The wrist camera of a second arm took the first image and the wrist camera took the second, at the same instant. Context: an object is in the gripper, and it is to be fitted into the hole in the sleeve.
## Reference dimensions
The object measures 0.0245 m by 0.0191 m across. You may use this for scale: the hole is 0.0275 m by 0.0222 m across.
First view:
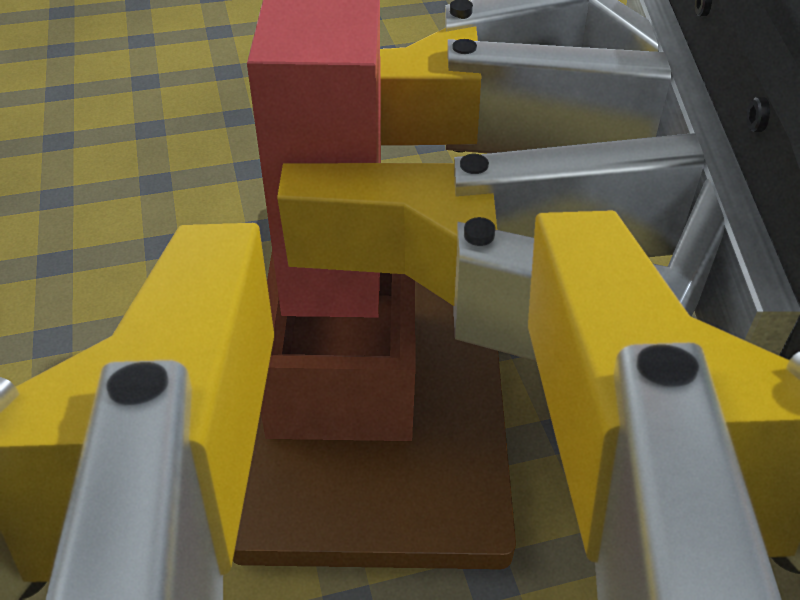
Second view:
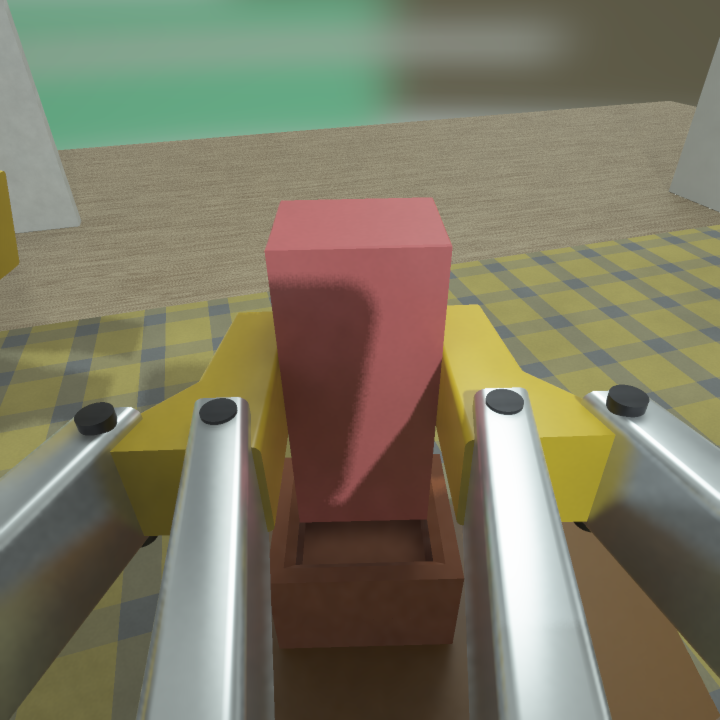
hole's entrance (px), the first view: x=339, y=299
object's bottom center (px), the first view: x=333, y=273
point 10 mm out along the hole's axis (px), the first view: x=337, y=266
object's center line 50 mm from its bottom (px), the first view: x=319, y=57
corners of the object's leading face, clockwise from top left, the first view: x=293, y=233, x=381, y=234, x=378, y=318, x=281, y=316
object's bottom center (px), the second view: x=362, y=483
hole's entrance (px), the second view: x=363, y=511
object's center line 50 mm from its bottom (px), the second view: x=358, y=260
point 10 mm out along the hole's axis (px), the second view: x=362, y=479
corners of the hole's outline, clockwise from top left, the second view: x=302, y=473, x=421, y=470, x=433, y=555, x=294, y=558
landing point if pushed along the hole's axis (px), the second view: x=362, y=507
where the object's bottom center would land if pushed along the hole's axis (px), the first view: x=335, y=299
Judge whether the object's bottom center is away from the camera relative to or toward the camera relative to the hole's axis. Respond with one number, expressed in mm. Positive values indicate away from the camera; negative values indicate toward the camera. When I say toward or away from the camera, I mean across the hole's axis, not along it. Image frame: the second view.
1
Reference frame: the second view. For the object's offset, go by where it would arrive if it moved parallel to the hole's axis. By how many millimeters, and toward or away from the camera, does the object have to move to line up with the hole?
1 mm toward the camera.
